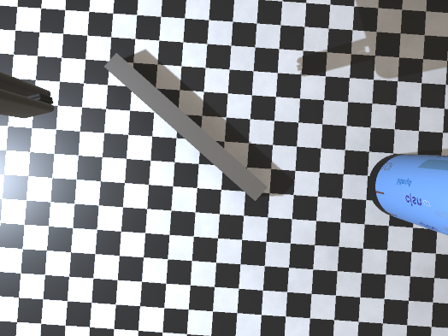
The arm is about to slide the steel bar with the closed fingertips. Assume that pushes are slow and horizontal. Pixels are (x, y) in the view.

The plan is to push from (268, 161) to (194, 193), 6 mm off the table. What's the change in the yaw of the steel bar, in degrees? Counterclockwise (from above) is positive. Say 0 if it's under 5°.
-32

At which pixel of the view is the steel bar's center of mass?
(185, 127)

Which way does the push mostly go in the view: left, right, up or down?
left
